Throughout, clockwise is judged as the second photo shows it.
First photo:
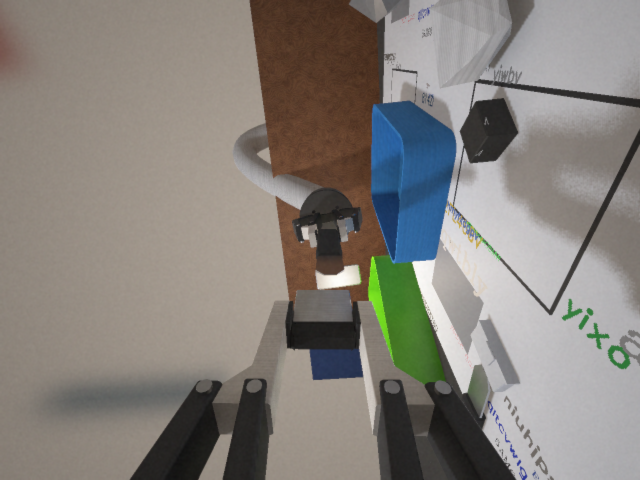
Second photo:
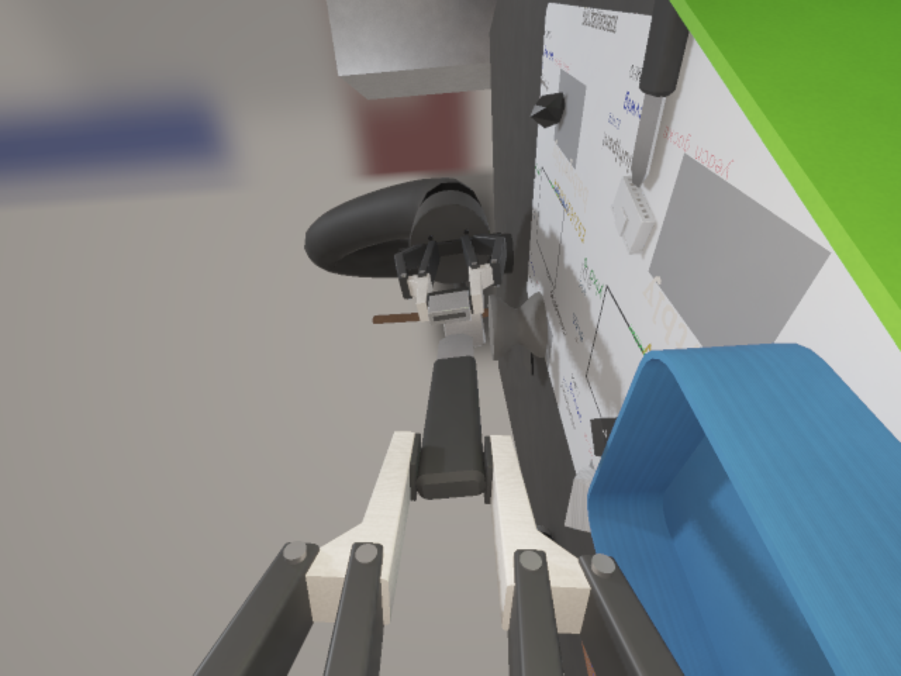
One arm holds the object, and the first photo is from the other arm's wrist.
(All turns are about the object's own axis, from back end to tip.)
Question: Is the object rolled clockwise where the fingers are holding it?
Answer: no
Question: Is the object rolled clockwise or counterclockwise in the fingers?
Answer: counterclockwise
